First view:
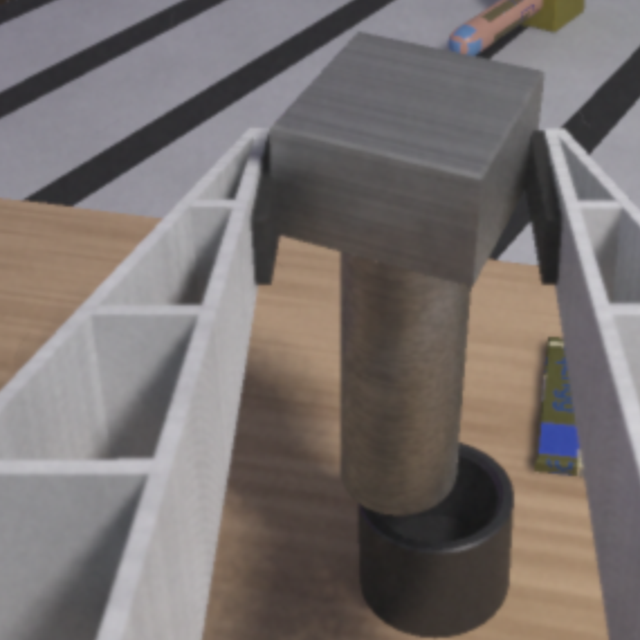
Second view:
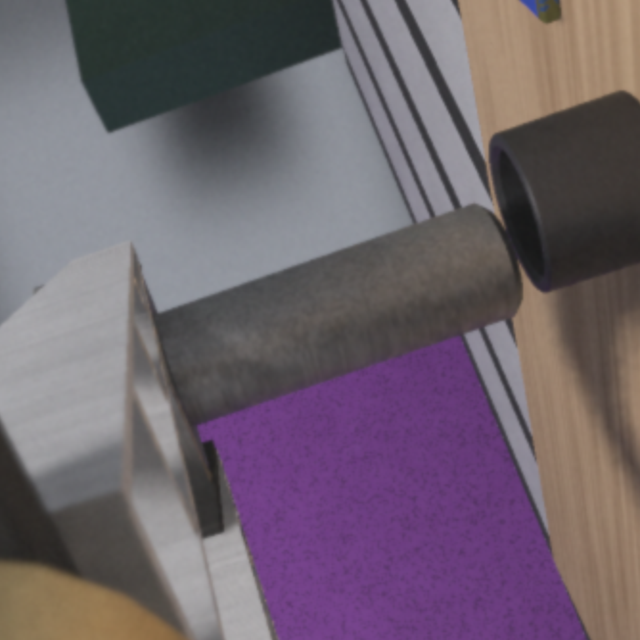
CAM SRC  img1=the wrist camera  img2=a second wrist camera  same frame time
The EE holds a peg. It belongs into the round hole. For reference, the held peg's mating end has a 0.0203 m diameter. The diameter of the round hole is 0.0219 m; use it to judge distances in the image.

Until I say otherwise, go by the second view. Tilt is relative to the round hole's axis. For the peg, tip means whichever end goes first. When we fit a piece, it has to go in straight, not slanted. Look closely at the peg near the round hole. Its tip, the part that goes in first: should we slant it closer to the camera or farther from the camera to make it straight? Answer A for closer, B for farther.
A
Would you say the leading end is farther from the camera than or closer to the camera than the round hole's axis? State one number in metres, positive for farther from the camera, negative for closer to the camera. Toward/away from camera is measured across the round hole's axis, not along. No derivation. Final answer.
0.003
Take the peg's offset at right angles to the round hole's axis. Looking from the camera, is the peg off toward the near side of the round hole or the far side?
Far side
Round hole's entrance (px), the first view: (436, 491)
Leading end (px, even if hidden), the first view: (398, 474)
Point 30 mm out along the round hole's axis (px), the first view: (438, 354)
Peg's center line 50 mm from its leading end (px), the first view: (407, 247)
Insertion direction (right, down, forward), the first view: [-0.02, 0.89, 0.46]
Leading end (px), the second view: (501, 257)
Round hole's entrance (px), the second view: (517, 214)
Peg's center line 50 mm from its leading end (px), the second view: (220, 354)
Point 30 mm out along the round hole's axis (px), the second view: (342, 273)
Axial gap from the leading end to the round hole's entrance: 0.004 m
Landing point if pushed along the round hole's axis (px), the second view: (524, 249)
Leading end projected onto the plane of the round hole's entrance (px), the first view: (398, 491)
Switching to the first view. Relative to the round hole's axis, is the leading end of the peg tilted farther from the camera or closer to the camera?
Farther
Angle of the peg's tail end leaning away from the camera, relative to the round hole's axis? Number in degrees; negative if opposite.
-5
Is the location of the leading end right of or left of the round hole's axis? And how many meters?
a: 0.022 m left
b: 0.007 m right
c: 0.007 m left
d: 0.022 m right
c
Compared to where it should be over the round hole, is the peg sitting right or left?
left
